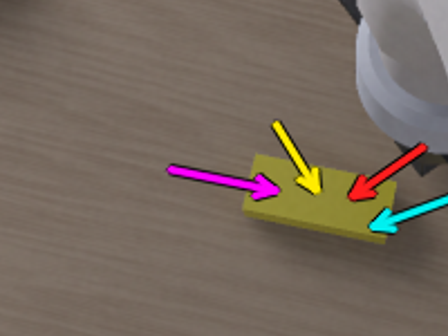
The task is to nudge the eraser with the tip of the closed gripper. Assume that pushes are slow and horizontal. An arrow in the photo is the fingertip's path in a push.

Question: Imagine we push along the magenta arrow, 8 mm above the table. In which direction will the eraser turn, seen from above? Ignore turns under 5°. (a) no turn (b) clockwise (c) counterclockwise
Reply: a
